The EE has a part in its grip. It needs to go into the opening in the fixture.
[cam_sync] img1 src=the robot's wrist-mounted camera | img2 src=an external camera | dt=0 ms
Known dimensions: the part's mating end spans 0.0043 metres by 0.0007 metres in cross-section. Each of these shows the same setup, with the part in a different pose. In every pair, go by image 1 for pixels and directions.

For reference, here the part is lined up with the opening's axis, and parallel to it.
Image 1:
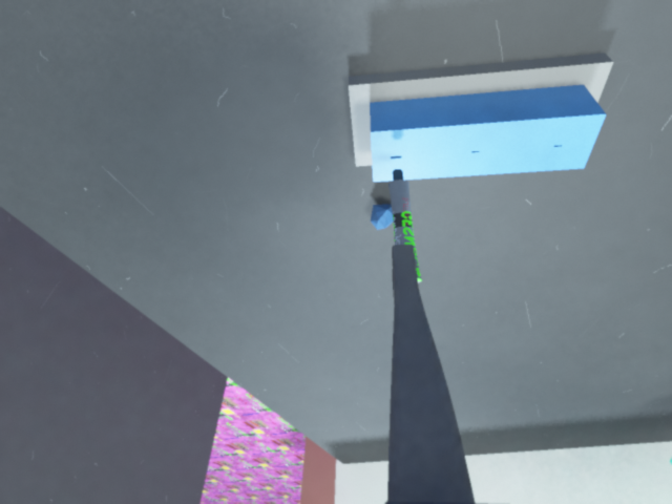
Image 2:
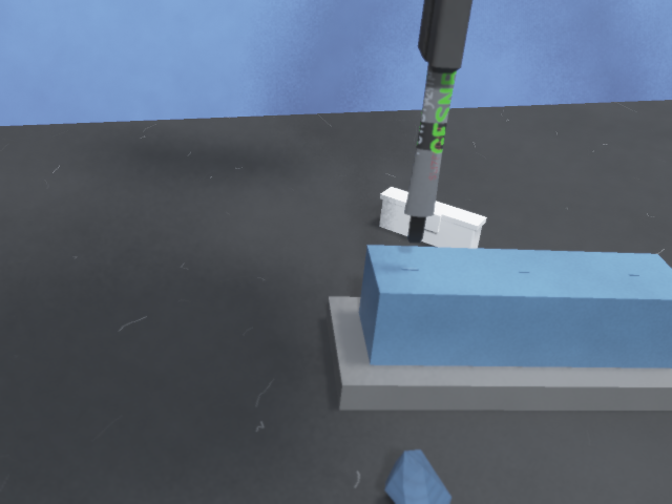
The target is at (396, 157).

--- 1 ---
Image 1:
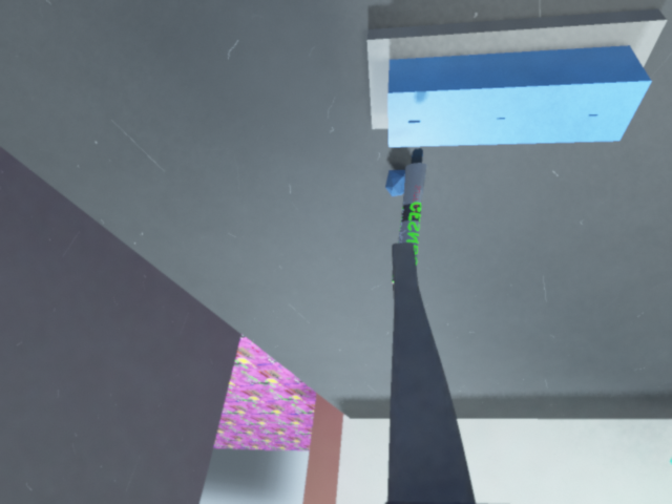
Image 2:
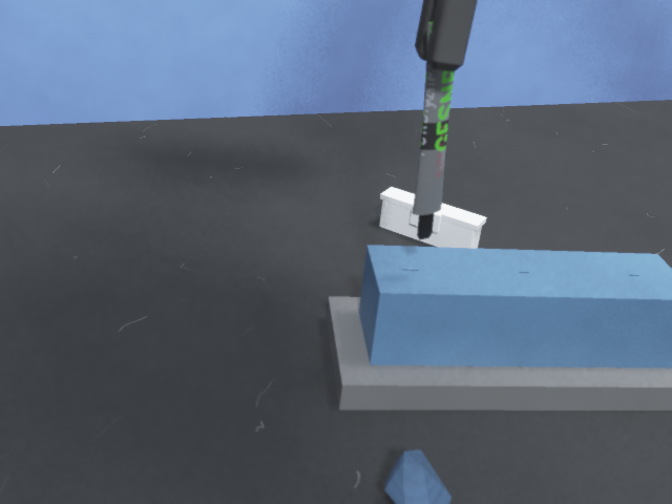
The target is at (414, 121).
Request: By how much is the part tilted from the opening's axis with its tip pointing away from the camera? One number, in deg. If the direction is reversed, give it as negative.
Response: -6

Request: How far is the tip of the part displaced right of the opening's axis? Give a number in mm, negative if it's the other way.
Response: 1.2

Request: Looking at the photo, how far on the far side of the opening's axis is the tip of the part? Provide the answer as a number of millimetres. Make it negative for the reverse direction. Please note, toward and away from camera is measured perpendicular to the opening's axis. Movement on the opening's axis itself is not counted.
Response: 3.9

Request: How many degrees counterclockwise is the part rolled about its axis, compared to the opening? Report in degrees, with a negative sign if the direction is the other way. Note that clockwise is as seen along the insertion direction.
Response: 14
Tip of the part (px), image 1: (418, 148)
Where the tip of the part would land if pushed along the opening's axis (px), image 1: (417, 129)

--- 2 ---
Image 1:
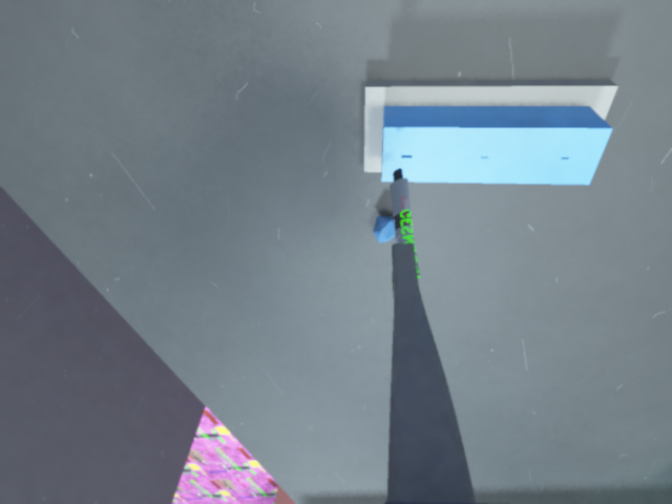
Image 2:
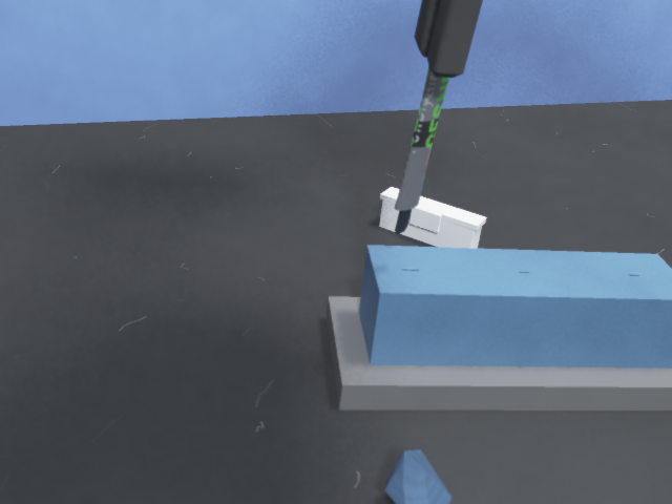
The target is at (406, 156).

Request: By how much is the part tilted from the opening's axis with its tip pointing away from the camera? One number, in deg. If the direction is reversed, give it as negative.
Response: -9

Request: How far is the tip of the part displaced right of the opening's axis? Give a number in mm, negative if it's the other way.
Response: -4.3

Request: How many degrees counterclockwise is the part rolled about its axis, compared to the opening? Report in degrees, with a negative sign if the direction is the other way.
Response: 32
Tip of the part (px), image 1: (397, 169)
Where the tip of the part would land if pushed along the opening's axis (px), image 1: (396, 156)

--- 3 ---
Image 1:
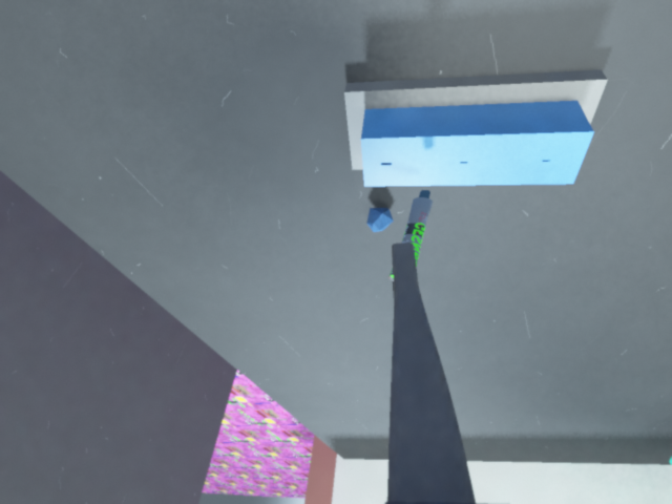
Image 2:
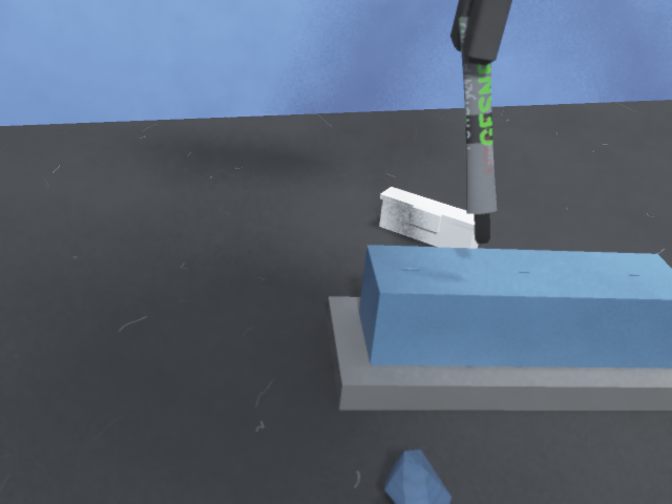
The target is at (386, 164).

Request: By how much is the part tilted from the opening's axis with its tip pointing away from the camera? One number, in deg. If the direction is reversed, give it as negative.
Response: 11

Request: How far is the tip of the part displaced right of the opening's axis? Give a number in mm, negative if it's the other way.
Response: 16.9

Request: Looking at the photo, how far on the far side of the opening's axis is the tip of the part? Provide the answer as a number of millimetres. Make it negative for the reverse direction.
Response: 5.3
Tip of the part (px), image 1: (425, 190)
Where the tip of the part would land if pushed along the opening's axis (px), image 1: (425, 173)

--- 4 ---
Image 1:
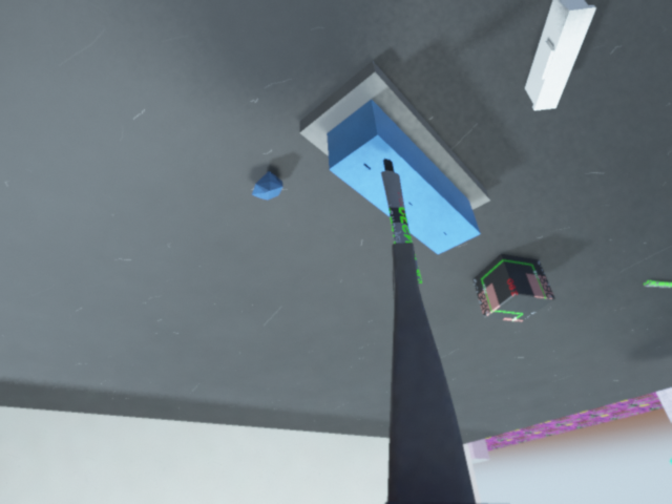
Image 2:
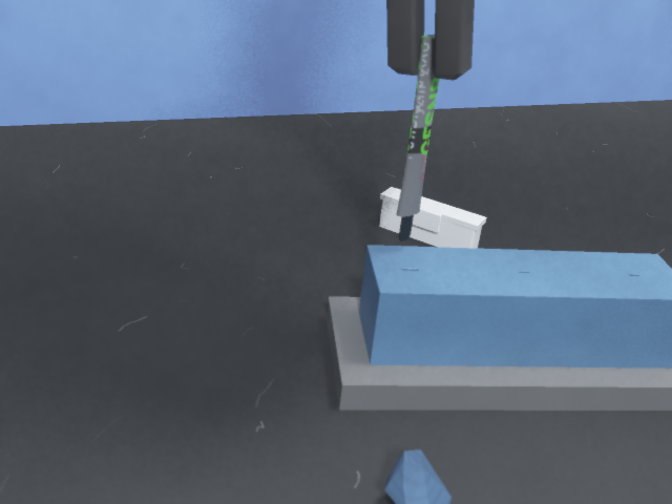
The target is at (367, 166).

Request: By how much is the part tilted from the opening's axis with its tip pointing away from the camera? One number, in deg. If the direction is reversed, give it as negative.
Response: 0

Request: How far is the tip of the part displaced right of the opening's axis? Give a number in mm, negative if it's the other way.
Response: 8.5

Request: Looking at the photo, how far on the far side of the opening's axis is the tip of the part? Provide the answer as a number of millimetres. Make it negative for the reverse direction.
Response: -5.4

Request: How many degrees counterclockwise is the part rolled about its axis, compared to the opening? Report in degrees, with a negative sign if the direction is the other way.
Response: 29
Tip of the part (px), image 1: (387, 159)
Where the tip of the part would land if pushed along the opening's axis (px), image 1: (386, 153)
